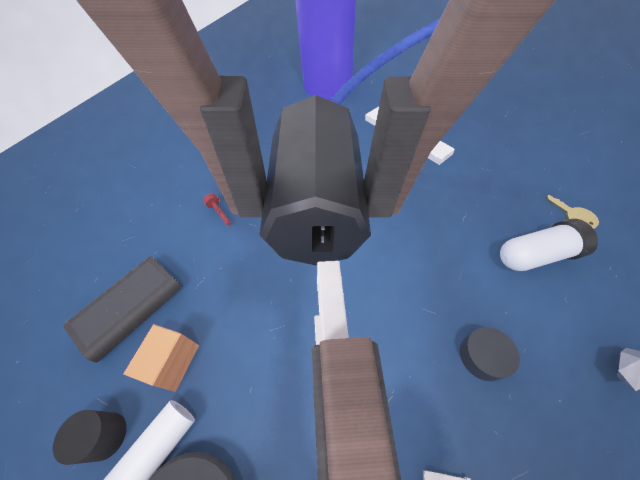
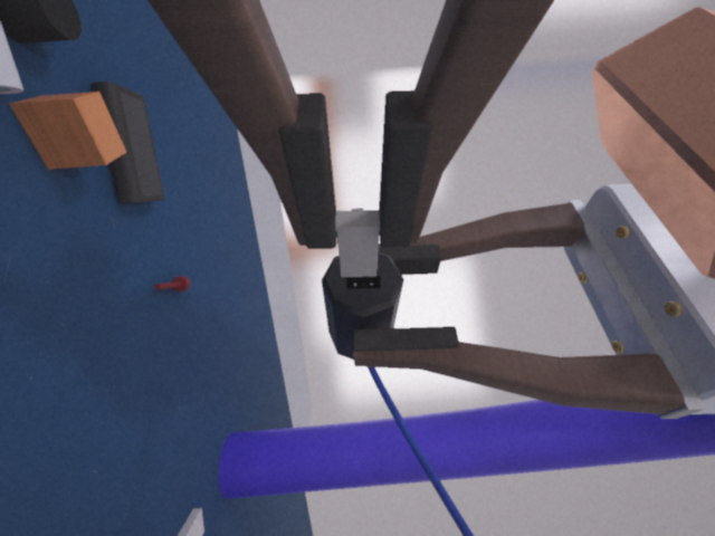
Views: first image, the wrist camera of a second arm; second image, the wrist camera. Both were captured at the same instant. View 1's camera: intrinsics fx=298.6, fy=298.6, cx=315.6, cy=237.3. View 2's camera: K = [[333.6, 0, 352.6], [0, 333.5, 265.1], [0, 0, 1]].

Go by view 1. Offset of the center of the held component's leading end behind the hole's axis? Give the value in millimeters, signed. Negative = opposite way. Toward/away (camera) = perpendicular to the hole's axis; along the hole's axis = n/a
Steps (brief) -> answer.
View 1: tip at [327, 271], hole at [322, 239]
View 2: tip at [358, 270], hole at [363, 281]
Let g be the gap along the axis, d the offset away from view 1's camera, and s the offset to the right in view 1
s ≈ 1.1 mm
In view 1 it looks 8.5 mm out along the axis: 0.82 g + 0.57 d = 8.5
In view 2 it looks -1.8 mm across the axis (right is positive): -1.0 d + 0.1 s = -1.8
Solving: g = 9.0 mm, d = 1.9 mm
Answer: +1.9
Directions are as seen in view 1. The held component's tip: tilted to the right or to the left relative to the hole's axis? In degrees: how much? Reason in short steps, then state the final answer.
Tip at [327, 271]
10 mm back along its center line: [331, 308]
If it were straight, that would be at [328, 307]
The difference has a component of 2.5 px to the right
At about 4.08 px/mm, that's 2.5 / 4.08 = 0.6 mm
Its back end leans asin(0.6 / 10) = 3° that way, so its tip points to the left
Answer: 3 degrees left
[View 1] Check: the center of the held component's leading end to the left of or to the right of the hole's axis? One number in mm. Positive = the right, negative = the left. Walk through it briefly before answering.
Tip at [327, 271], hole at [322, 239]
Gap along the axis ≈ 9.0 mm
Pushed straight in, it lands at [326, 243]
Its miss has a component of 3.9 px to the right
Scale that way ≈ 3.58 px/mm
Offset = 3.9 / 3.58 = 1.1 mm
Answer: +1.1
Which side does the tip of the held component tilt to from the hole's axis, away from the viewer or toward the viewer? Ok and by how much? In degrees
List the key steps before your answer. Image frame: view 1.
If it were straight, the held component would be seen about 61° from end-on
It's seen about 63° from end-on
Its back end leans 63 - 61 = 2° away from the viewer, so its tip points toward the viewer
Answer: 2 degrees toward
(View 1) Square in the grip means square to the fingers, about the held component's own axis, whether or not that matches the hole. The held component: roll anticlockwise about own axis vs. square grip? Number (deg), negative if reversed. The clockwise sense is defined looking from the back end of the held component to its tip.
0
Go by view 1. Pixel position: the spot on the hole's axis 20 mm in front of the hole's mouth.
[323, 308]
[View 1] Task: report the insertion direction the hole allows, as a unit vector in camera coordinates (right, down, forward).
[0.00, -0.82, 0.58]
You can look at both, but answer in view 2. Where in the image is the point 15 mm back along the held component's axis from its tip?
[358, 244]
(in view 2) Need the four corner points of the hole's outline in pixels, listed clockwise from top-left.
[346, 275], [380, 275], [380, 288], [346, 288]
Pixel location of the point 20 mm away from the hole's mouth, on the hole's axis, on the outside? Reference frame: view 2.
[364, 247]
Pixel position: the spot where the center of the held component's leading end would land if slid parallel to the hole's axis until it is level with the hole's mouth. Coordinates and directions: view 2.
[358, 284]
